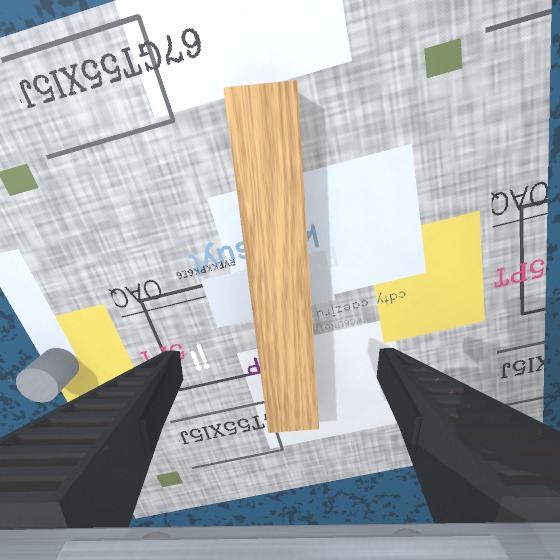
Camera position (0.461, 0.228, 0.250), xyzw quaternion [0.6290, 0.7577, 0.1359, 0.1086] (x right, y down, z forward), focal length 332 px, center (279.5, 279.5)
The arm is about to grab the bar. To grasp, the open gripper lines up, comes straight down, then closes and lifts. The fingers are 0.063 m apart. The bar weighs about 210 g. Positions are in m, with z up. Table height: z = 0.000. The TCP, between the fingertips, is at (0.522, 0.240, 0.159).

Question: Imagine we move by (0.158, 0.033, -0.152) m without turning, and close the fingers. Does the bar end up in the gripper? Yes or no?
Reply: No
